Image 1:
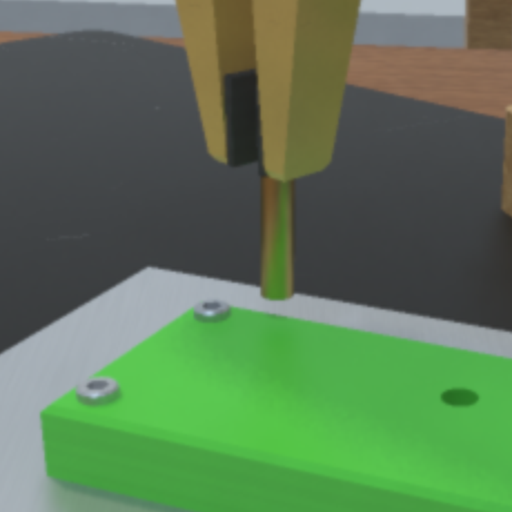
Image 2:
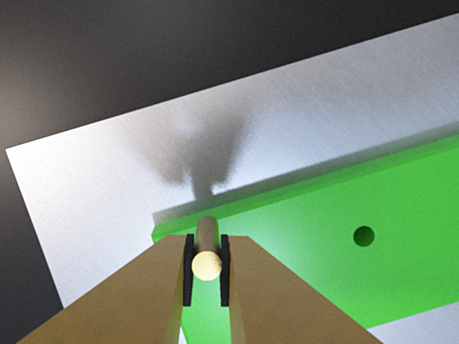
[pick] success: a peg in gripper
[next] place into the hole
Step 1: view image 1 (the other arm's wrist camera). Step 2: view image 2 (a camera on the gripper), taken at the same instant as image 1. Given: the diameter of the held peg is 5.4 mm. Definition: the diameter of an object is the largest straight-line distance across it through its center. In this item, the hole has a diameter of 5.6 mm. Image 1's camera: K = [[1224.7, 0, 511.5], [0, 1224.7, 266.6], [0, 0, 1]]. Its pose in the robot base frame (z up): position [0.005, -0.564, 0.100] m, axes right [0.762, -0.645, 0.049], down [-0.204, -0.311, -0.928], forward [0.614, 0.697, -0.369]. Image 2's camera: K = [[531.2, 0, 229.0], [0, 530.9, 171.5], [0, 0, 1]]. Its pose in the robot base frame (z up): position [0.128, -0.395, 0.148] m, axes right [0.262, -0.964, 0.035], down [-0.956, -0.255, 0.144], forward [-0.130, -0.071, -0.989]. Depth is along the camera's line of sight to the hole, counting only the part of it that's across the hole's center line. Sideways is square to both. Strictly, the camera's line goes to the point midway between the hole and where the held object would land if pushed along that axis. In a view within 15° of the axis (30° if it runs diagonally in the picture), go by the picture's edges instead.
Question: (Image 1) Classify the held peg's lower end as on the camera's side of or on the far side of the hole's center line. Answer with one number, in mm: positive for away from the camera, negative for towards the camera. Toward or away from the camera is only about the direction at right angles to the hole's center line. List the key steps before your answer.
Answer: Image 1: leading end at [277, 294], hole at [459, 397]
Image 2: leading end at [207, 226], hole at [363, 236]
Let g be the gap along the axis, d the offset away from image 1's camera, and s the offset to the right in image 1
s ≈ -27.6 mm
In image 1 it looks 15.5 mm out along the axis: 0.88 g + 0.46 d + 0.04 s = 15.5
In image 2 it looks -28.3 mm out along the axis: 0.38 g - 0.92 d + 0.1 s = -28.3
Solving: g = 3.6 mm, d = 29.2 mm
Final answer: 29.2
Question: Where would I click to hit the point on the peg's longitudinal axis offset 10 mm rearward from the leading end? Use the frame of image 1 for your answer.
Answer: [277, 235]
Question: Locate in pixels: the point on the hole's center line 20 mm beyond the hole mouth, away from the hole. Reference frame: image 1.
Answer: [464, 267]
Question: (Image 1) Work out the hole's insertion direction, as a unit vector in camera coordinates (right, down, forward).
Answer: [-0.05, 0.93, 0.37]
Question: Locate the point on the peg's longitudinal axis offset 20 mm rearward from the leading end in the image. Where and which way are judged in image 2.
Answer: [207, 246]
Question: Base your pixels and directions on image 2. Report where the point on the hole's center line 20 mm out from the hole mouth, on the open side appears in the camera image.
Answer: [390, 260]
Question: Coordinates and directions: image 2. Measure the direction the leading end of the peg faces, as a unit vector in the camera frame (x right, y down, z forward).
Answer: [-0.04, -0.11, 0.99]
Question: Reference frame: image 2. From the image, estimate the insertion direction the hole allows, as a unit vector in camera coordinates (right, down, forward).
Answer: [-0.03, -0.14, 0.99]
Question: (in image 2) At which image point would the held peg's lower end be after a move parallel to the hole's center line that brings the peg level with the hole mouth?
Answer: [207, 222]
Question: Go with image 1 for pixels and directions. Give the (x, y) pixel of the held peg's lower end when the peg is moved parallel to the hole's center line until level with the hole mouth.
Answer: [277, 314]
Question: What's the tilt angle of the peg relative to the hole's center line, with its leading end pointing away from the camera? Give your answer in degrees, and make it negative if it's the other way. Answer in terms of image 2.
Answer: 2
